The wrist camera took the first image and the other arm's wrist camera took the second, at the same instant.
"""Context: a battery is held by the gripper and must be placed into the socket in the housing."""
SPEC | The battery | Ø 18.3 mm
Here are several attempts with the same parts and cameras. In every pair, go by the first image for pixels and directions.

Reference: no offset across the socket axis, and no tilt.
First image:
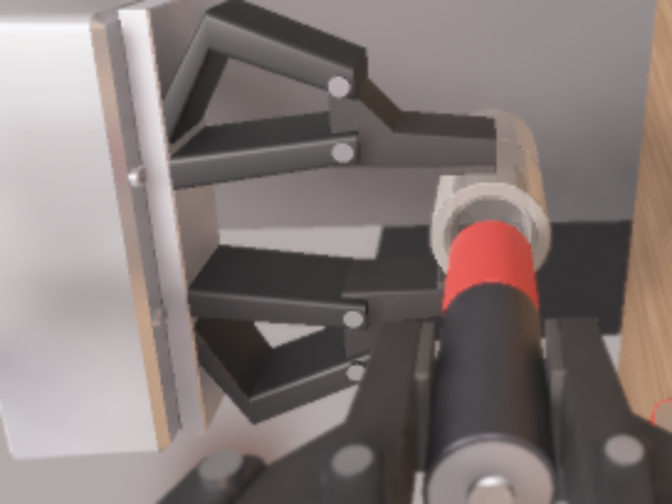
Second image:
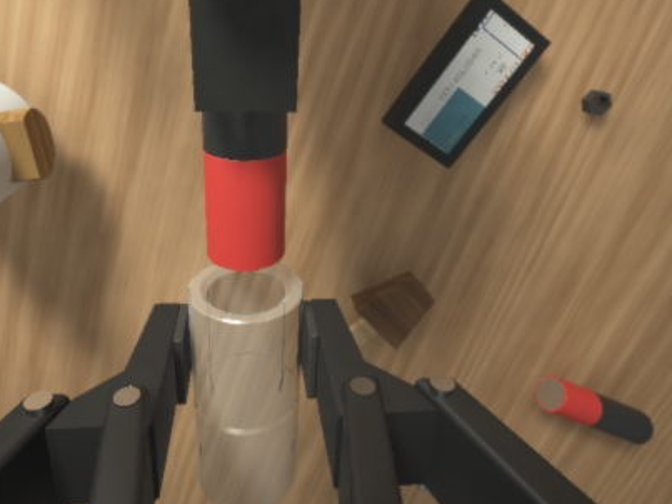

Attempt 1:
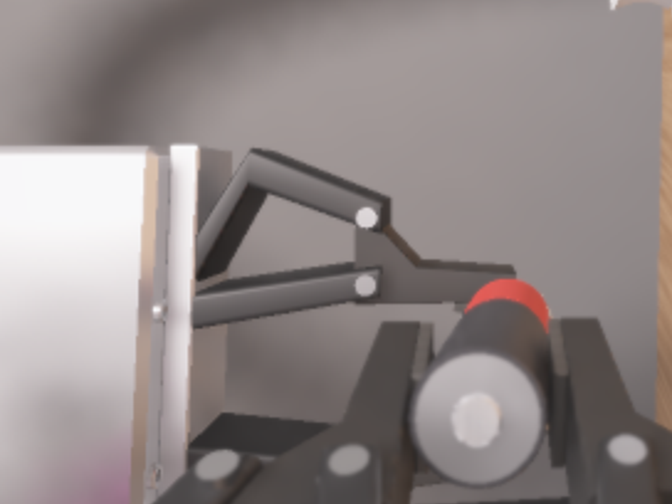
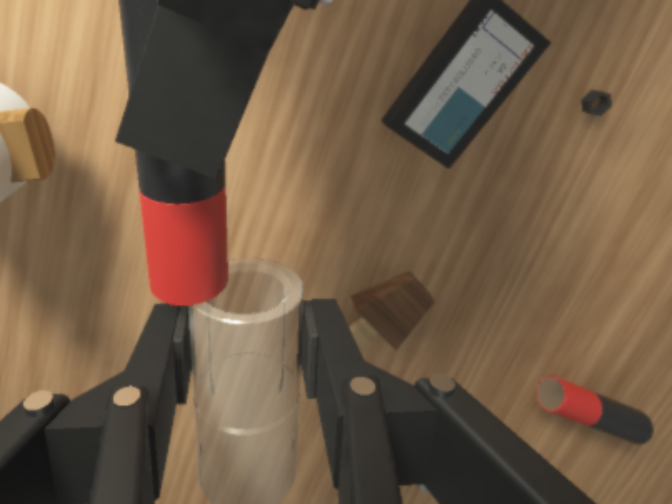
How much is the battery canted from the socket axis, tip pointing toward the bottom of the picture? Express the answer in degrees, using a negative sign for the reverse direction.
-0.1

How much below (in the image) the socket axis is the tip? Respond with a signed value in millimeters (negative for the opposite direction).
-13.4

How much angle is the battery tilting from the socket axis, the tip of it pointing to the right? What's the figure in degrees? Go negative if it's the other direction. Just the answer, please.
4.9

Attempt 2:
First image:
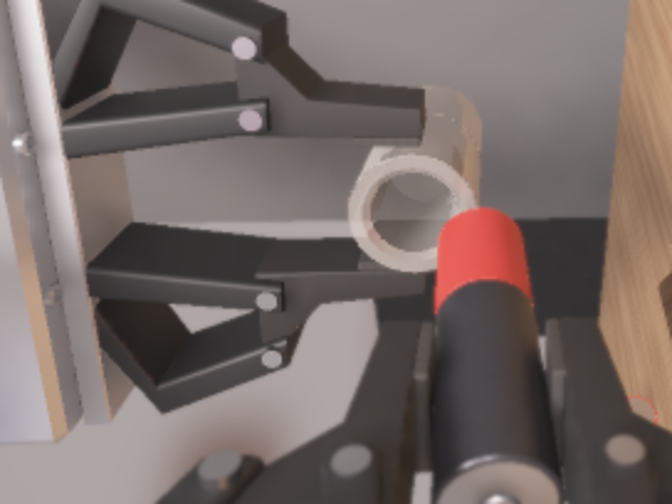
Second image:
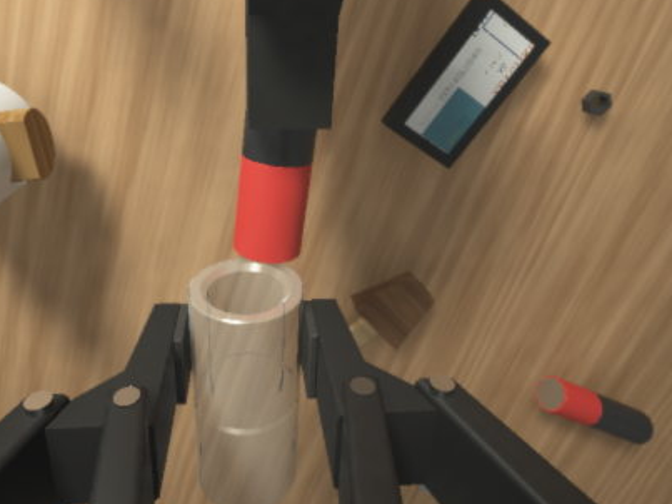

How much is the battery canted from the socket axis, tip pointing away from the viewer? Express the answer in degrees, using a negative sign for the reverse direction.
-5.2

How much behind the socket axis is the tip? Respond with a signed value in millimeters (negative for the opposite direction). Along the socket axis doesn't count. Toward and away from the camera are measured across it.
3.7

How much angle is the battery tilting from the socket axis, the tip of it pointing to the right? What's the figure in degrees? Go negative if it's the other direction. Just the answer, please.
-3.7

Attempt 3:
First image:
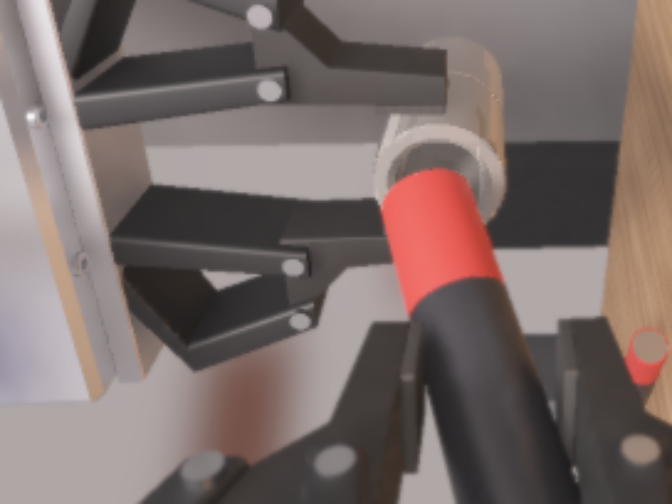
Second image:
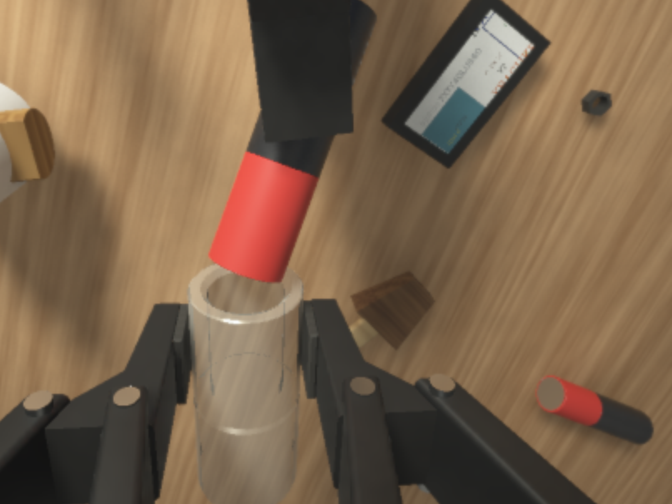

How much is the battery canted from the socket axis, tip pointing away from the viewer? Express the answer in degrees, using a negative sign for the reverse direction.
-18.3

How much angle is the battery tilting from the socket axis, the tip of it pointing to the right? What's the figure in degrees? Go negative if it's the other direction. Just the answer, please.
-20.0

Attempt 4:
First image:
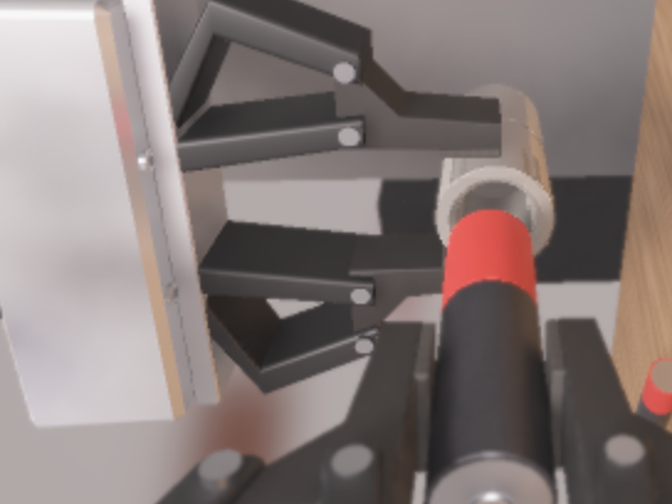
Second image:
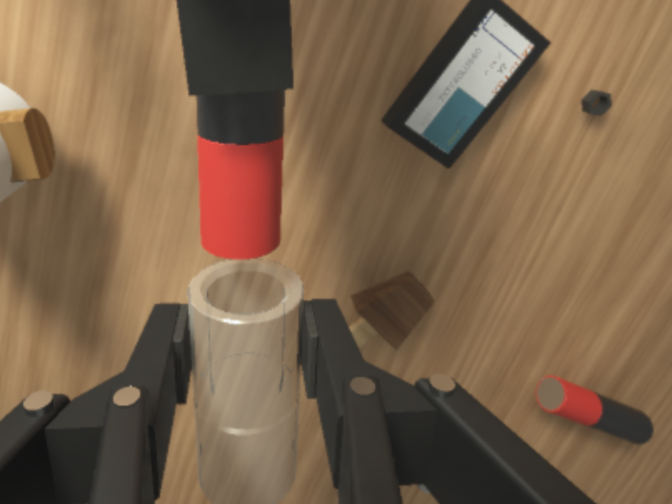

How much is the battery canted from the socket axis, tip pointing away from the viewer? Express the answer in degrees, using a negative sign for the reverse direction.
-0.6

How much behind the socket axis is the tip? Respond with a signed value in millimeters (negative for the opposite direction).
-1.2

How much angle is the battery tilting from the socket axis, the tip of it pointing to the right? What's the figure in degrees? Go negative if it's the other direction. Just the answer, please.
-0.3
